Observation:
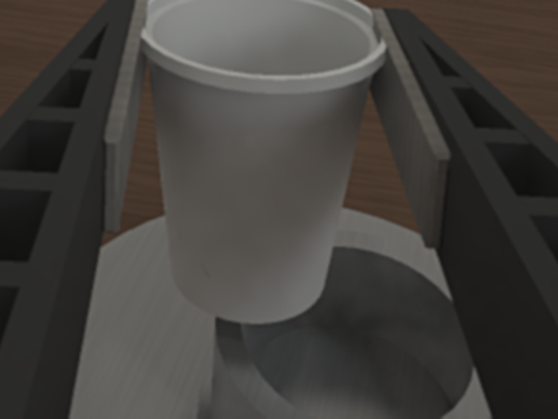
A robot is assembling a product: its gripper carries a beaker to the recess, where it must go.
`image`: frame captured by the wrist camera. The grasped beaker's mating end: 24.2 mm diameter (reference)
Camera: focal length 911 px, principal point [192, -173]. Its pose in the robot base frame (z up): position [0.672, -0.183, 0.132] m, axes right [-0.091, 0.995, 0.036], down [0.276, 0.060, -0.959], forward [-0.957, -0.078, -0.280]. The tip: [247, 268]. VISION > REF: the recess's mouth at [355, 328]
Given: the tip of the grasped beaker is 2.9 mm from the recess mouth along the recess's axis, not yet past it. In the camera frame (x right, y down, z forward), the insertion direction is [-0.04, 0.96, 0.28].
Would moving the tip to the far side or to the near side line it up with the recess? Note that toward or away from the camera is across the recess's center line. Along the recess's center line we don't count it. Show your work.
Tip at [247, 268], recess at [355, 328]
Gap along the axis ≈ 2.9 mm
Pushed straight in, it lands at [246, 283]
Its miss has a component of 26.8 px to the far side
Scale that way ≈ 4.99 px/mm
Offset = 26.8 / 4.99 = 5.4 mm
=> Near side
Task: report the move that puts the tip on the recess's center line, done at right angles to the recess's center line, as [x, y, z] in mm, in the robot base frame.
[6.8, 16.6, 0.0]
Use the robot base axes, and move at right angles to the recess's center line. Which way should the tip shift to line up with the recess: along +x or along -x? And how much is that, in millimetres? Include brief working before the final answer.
Move right ≈ 17.1 mm, along [0.09, 1.00, 0.00]
Move to the far side ≈ -5.4 mm, along [-1.00, 0.09, 0.00]
x: 17.1 × 0.09 + -5.4 × -1.0 = 6.9 mm
=> +x, 6.9 mm
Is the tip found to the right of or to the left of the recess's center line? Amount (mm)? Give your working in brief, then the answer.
Tip at [247, 268], recess at [355, 328]
Gap along the axis ≈ 2.9 mm
Pushed straight in, it lands at [246, 283]
Its miss has a component of 112.7 px left
Scale that way ≈ 6.59 px/mm
Offset = 112.7 / 6.59 = 17.1 mm
=> Left, 17.1 mm
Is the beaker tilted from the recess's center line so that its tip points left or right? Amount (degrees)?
Right, 1°
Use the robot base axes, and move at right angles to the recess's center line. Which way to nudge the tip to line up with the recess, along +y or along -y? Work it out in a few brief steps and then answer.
Move right ≈ 17.1 mm, along [0.09, 1.00, 0.00]
Move to the far side ≈ -5.4 mm, along [-1.00, 0.09, 0.00]
y: 17.1 × 1.0 + -5.4 × 0.09 = 16.6 mm
=> +y
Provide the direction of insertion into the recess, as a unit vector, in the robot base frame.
[0.00, 0.00, -1.00]
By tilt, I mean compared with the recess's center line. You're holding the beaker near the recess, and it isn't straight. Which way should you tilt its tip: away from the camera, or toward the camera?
away
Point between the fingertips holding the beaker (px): [257, 37]
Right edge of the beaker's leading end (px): [324, 279]
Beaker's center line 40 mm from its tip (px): [260, 29]
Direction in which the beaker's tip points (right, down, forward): [-0.04, 0.98, 0.19]
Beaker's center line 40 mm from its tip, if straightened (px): [262, 41]
